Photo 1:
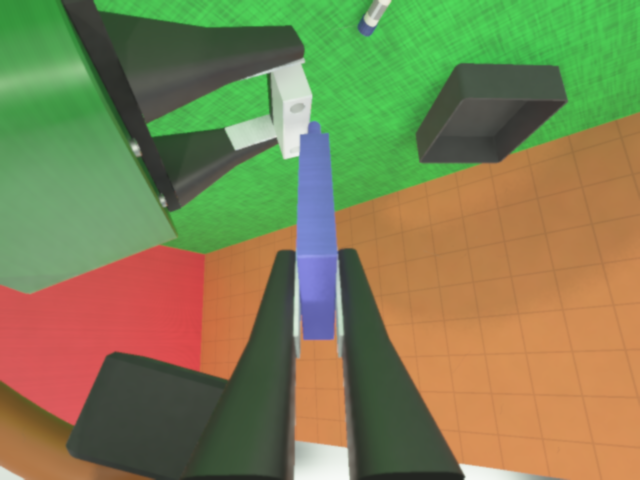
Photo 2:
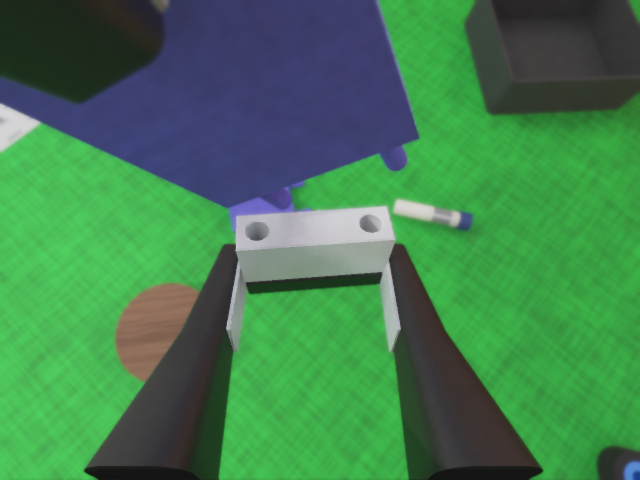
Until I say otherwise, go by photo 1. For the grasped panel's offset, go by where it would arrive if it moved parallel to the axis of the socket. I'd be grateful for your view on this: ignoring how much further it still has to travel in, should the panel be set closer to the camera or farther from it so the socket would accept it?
closer
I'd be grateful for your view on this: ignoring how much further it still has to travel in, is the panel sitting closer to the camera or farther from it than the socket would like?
farther
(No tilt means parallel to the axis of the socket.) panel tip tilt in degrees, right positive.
11
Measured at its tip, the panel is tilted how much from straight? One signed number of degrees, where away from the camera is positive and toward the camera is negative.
+30°
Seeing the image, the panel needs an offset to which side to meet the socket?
The left
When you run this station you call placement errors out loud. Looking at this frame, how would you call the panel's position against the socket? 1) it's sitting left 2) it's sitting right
2
